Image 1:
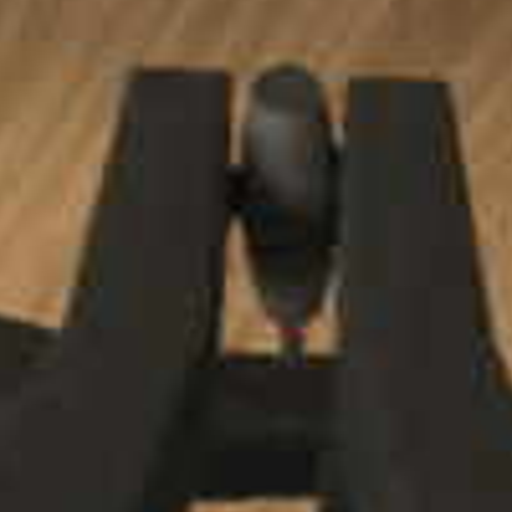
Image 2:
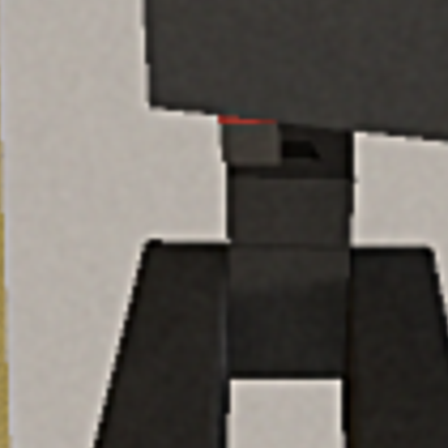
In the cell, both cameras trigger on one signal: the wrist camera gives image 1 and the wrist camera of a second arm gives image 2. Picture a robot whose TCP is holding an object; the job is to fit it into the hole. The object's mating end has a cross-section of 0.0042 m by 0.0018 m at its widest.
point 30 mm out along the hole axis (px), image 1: (399, 164)
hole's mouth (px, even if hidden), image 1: (373, 404)
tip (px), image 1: (293, 346)
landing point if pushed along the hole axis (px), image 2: (252, 202)
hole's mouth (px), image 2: (291, 149)
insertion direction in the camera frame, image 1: [-0.03, 0.66, 0.75]
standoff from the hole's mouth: 4.5 mm
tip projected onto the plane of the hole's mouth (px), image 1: (292, 377)
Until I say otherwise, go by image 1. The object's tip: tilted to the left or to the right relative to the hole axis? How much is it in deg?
2.3 degrees right
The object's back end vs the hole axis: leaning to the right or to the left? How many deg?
2.3 degrees left
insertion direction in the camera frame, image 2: [-0.03, 0.70, 0.72]
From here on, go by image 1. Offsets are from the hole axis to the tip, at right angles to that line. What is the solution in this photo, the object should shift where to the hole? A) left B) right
B
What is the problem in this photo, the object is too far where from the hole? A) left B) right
A
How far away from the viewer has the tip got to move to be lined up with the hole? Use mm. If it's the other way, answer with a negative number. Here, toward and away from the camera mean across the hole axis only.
-2.2
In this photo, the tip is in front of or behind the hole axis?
behind
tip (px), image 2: (252, 155)
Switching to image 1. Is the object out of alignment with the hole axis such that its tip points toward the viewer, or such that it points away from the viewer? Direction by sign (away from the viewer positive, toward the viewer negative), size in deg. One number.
-2.5
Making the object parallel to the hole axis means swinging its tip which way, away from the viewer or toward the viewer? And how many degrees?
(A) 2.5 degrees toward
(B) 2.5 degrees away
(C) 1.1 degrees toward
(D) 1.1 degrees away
B
